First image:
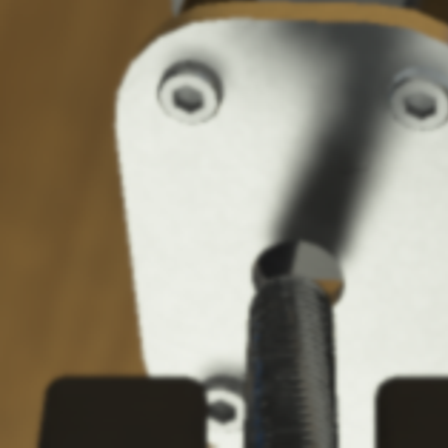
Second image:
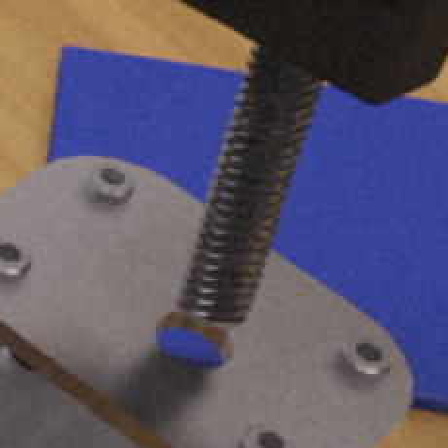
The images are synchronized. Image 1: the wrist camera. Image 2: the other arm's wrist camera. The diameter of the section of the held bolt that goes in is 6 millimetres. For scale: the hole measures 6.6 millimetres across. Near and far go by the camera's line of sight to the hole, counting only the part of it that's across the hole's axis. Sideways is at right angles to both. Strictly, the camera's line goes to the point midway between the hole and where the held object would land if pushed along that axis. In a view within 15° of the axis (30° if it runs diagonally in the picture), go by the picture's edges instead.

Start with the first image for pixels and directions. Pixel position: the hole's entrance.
[297, 279]
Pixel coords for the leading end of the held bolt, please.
[290, 313]
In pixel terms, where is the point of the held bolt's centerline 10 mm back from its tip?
[290, 385]
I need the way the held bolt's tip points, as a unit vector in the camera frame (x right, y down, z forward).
[0.00, -0.23, 0.97]
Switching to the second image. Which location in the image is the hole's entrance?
[194, 339]
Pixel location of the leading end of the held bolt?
[211, 311]
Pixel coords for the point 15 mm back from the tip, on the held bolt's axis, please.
[263, 142]
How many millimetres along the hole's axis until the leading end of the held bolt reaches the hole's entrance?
3.4 mm
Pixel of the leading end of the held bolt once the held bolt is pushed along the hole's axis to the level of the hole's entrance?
[195, 340]
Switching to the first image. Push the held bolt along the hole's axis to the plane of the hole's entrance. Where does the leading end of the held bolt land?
[298, 281]
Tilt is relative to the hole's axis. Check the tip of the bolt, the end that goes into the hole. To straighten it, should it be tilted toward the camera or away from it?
Toward the camera
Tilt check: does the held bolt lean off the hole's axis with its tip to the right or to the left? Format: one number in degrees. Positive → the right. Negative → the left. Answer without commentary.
-6
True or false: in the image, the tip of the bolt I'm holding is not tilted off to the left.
False
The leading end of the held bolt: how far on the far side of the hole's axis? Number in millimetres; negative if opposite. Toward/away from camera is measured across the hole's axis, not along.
0.1
